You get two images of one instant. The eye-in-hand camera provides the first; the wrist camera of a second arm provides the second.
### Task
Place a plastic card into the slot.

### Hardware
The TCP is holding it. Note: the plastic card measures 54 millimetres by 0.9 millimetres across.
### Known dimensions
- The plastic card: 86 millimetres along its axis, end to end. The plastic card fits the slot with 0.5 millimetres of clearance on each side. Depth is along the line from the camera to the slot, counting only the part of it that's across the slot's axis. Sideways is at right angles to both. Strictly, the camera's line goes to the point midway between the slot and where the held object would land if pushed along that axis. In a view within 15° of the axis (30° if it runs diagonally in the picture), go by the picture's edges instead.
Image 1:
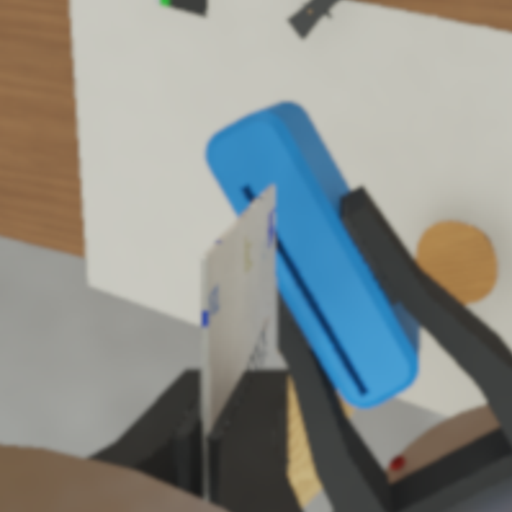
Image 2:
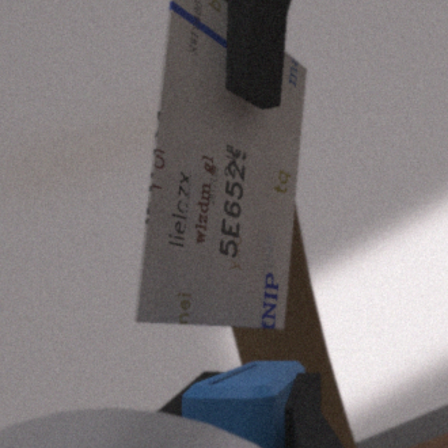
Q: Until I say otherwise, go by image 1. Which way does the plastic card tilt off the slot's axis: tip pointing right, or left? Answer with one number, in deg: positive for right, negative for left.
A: -2
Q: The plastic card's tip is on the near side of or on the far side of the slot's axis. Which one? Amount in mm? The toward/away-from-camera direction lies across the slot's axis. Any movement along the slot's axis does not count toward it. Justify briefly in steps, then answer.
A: Image 1: tip at [274, 310], slot at [305, 292]
Image 2: tip at [221, 326], slot at [237, 372]
Let g be the gap along the axis, d the offset away from image 1's camera, and s the offset to the right in image 1
s ≈ -4.3 mm
In image 1 it looks 6.2 mm out along the axis: 0.28 g + 0.96 d + 0.03 s = 6.2
In image 2 it looks 12.4 mm out along the axis: 1.0 g - 0.03 d - 0.09 s = 12.4
Solving: g = 12.1 mm, d = 3.1 mm
Answer: Far side, 3.1 mm
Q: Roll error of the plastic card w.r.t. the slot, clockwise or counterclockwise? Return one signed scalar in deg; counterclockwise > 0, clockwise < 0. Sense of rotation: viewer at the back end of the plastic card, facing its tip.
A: -29
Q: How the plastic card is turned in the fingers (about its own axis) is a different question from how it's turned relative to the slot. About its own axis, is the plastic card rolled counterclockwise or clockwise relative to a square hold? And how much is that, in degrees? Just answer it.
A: 0 degrees
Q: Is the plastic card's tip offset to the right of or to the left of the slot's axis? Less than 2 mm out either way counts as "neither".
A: Left
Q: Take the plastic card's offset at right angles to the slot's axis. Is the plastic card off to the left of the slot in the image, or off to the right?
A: It's off to the left.
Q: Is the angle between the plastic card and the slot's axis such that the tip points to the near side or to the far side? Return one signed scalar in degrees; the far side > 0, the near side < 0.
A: 3
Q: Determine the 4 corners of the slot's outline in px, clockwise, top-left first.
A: [242, 190], [249, 186], [367, 390], [360, 394]
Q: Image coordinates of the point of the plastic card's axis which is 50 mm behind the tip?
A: [243, 381]
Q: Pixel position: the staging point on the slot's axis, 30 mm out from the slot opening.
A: [286, 331]
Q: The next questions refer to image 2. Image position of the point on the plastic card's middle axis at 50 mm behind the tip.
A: [239, 146]
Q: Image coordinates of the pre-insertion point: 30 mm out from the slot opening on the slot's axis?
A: [240, 259]
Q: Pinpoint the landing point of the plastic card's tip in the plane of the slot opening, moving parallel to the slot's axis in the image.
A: [220, 371]
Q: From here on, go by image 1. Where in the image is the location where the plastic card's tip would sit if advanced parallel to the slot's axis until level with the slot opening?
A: [282, 295]
